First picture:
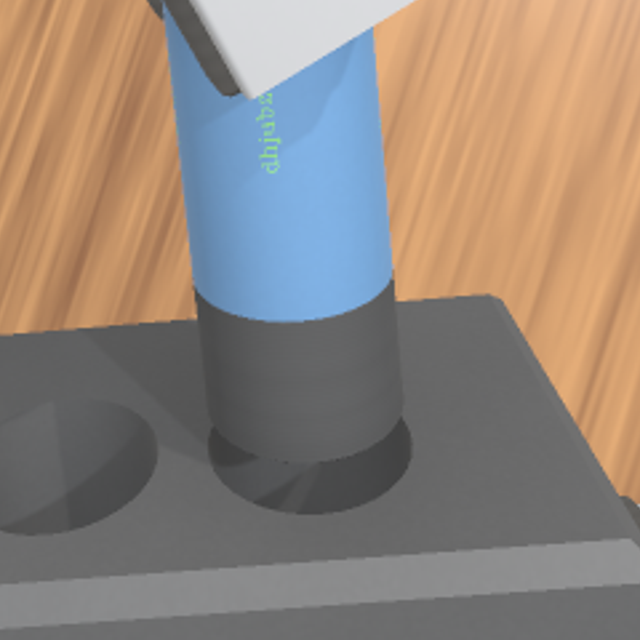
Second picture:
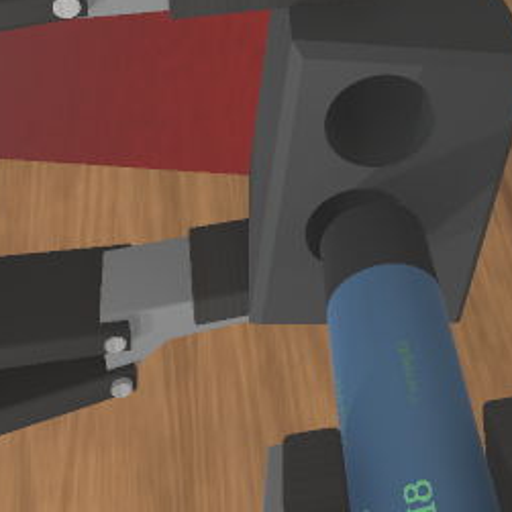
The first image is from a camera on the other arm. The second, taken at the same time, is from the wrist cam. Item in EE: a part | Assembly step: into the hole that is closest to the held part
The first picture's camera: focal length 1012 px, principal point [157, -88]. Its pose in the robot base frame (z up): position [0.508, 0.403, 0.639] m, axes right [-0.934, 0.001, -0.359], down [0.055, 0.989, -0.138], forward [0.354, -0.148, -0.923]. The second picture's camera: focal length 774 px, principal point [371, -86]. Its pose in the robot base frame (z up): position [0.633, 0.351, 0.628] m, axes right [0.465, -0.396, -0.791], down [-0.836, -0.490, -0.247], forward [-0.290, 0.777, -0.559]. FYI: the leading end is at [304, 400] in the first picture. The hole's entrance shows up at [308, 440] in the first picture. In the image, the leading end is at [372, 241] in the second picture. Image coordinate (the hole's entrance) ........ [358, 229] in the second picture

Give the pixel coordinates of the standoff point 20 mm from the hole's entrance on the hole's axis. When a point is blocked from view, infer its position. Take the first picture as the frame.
[291, 262]
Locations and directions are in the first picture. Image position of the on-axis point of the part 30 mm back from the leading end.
[278, 133]
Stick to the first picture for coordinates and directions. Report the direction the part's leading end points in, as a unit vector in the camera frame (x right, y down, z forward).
[0.11, 0.99, 0.13]
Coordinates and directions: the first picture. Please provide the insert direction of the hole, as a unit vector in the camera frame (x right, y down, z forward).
[0.11, 0.99, 0.13]
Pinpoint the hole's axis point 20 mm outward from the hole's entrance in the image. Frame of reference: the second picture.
[372, 315]
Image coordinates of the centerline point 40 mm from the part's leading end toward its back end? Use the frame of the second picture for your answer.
[411, 447]
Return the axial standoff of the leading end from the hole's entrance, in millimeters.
2.9 mm
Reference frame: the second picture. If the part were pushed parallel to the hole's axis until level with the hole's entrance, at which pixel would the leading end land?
[370, 230]
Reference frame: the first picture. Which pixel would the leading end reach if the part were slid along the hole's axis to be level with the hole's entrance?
[306, 425]
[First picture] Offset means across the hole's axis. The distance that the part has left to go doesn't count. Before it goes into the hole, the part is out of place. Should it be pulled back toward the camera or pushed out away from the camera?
Pulled back
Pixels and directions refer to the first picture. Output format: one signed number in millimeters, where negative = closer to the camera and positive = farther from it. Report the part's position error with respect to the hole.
2.6
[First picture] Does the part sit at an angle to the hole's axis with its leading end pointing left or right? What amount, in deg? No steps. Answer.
0°
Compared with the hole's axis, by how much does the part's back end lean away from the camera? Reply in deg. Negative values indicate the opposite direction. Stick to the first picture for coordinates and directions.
0
